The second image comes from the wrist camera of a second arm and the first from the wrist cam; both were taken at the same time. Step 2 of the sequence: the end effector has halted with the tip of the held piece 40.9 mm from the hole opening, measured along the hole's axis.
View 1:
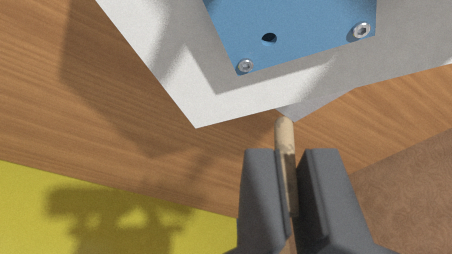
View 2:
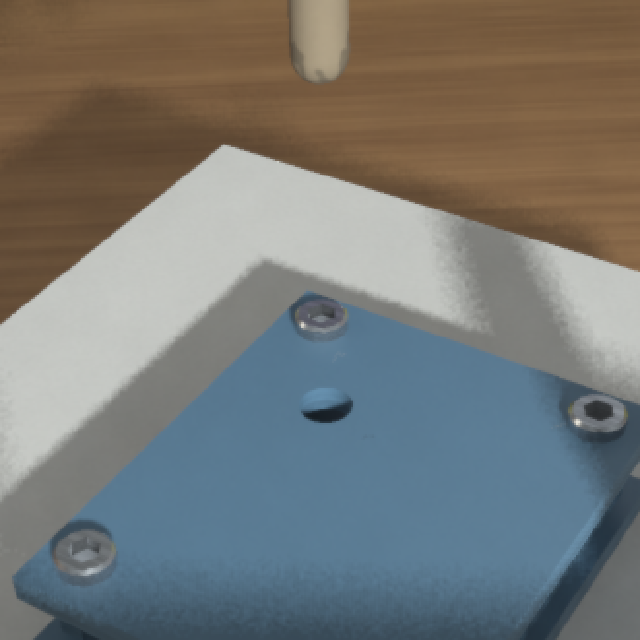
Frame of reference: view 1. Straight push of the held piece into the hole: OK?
Not yet. Swing the held piece's rear end 6.2° to the right and 5.0° nearer to the camera, pivoting on its leading end. Then guide it straight in.
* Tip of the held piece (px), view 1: (283, 117)
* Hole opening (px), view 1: (269, 39)
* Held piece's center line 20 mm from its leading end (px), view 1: (285, 179)
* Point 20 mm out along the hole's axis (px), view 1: (275, 72)
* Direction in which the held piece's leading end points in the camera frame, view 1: [0.07, -0.85, 0.52]
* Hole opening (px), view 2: (325, 405)
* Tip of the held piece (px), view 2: (320, 81)
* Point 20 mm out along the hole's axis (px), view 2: (322, 261)
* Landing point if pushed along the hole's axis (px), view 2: (327, 404)
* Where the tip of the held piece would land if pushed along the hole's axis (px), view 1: (268, 39)
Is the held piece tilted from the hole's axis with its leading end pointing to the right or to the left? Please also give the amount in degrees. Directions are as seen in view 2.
Right, 0.2°
